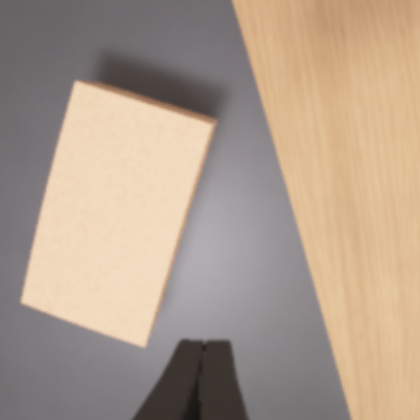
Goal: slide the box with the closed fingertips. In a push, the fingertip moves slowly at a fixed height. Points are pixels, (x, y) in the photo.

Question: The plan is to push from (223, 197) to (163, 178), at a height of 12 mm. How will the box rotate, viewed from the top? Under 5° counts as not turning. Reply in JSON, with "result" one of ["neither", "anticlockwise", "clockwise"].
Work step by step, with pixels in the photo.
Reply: In the photo, it goes mostly left.
The center of mass is at (117, 211). Projected to the push's height, it's at (121, 208).
The push's line passes above the center of mass.
Pushing left, above the center of mass, turns it counterclockwise.
Answer: {"result": "anticlockwise"}
